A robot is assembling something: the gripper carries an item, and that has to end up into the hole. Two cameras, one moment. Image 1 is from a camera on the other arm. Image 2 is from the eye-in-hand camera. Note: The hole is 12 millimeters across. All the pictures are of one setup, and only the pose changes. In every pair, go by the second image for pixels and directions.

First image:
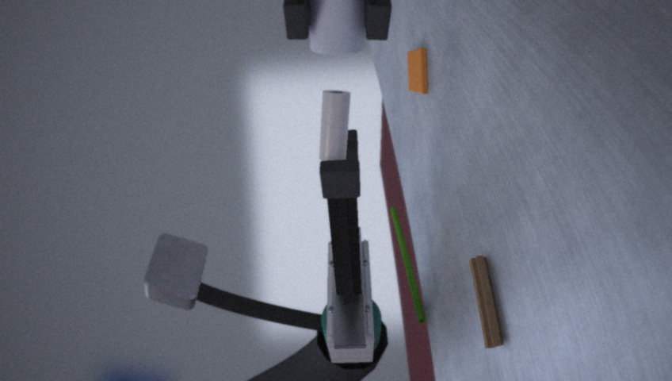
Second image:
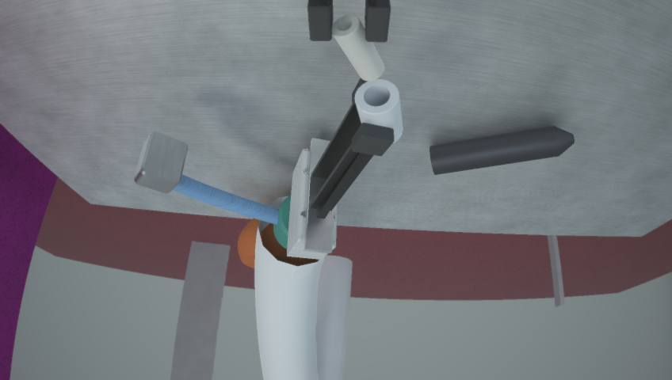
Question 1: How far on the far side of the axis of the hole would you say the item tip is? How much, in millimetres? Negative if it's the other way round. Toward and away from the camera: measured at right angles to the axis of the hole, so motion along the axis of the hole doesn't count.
-0.2
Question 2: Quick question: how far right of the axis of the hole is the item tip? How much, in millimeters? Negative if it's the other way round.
0.1
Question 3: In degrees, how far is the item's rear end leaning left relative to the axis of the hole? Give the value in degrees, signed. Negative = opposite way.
12
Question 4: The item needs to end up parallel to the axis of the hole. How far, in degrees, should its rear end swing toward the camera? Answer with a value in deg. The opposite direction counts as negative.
-2
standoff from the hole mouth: 17.7 mm

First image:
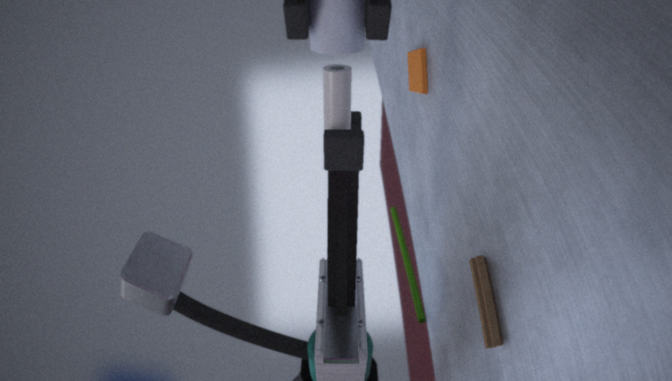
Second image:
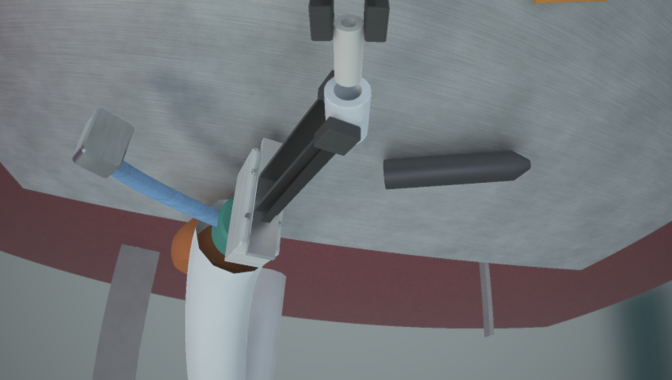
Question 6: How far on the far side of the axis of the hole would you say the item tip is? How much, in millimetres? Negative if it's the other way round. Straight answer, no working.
0.0
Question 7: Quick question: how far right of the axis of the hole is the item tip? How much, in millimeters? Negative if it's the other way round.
0.0
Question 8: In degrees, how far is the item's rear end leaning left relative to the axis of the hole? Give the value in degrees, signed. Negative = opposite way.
0
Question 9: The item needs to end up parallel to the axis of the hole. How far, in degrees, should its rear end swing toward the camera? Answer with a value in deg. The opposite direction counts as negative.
0
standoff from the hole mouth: 7.8 mm

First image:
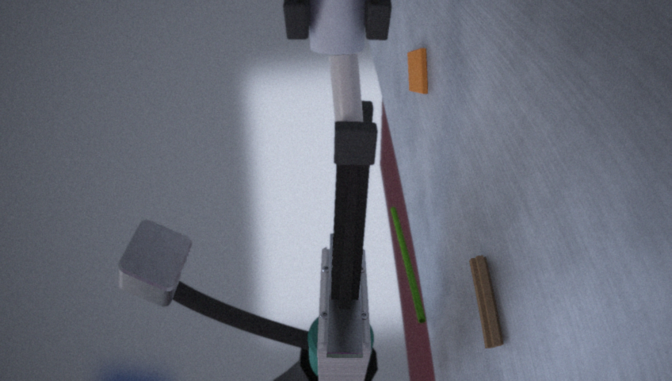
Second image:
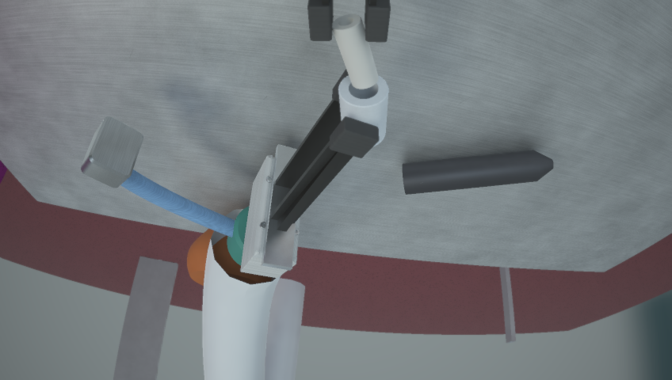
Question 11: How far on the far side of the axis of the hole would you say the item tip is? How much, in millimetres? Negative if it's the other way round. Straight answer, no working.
2.2
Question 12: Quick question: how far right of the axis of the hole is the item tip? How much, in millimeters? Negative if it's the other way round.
0.6
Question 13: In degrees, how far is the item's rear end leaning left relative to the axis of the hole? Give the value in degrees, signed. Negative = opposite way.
13
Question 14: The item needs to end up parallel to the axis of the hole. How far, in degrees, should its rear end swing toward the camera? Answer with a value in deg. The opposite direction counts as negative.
5
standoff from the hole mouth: 2.5 mm

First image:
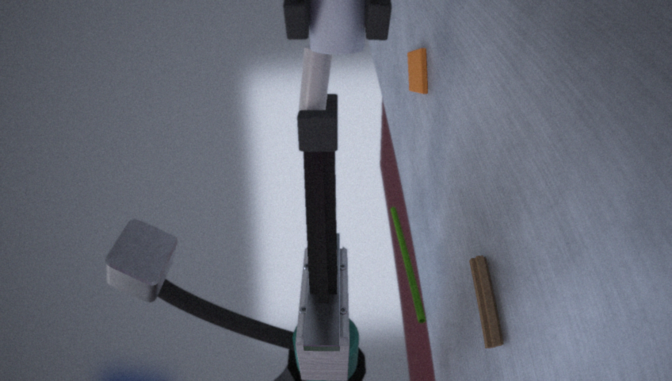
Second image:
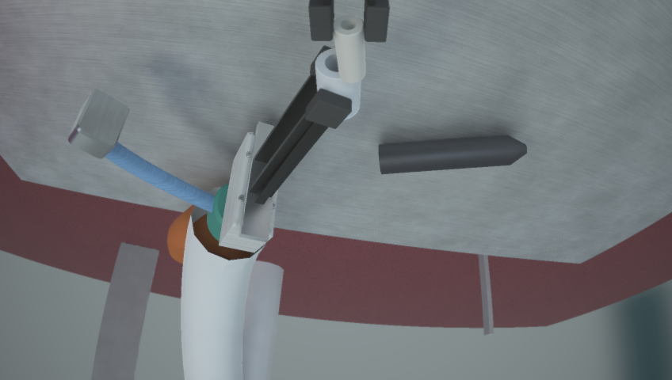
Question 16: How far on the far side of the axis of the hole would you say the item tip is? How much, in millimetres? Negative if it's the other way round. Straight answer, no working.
-7.3
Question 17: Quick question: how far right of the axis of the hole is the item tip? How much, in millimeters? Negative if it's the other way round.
5.7
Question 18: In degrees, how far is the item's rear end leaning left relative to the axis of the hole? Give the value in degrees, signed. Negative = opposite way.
4
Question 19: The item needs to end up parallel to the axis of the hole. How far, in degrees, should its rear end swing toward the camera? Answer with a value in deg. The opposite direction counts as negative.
-7
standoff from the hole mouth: 1.2 mm
